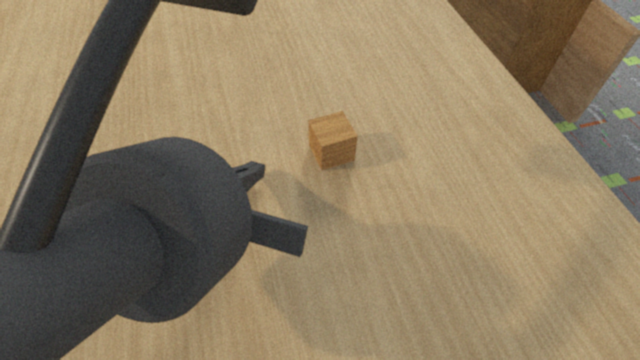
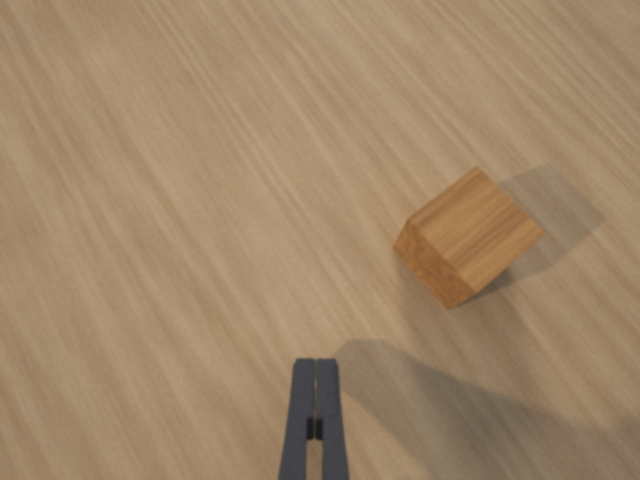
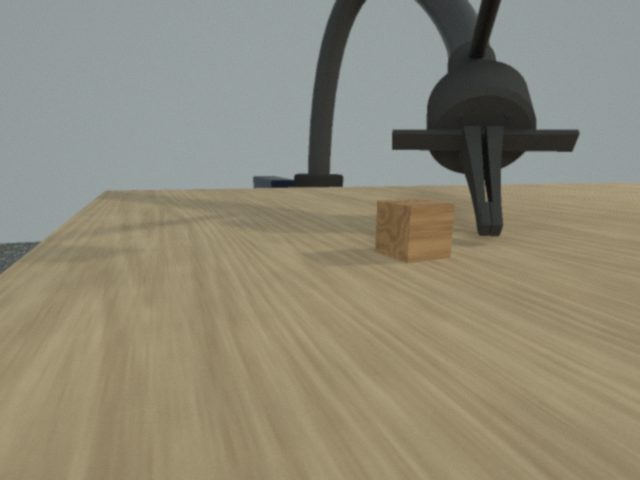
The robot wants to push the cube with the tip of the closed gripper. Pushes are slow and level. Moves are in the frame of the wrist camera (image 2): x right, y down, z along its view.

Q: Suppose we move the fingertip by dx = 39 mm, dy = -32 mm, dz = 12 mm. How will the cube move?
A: It slides along with almost no turn.
